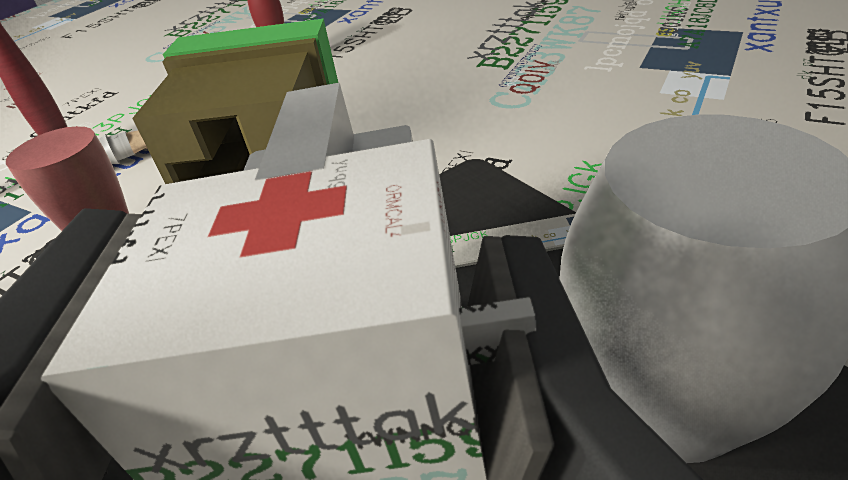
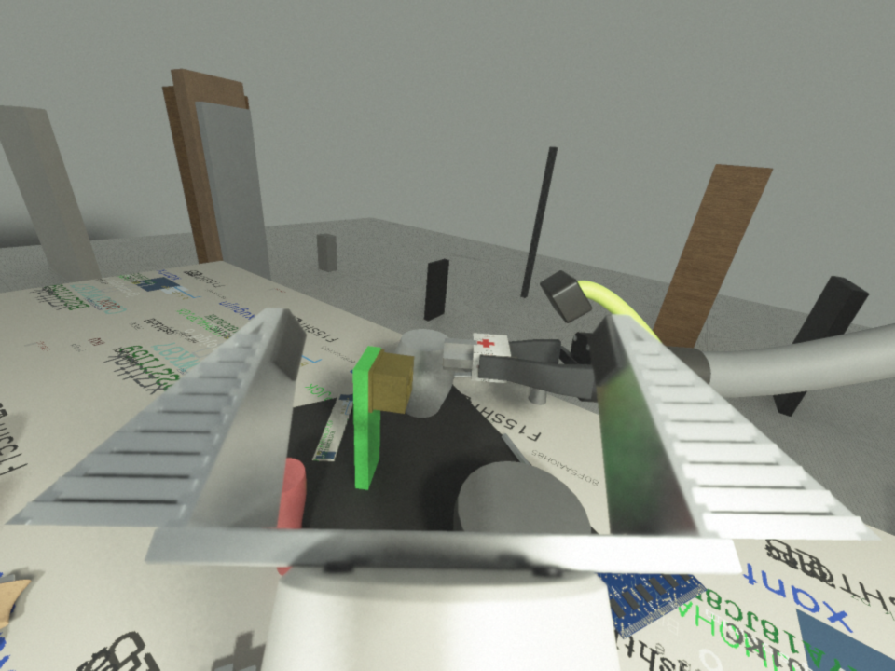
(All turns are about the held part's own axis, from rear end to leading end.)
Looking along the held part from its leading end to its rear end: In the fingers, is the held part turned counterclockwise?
No
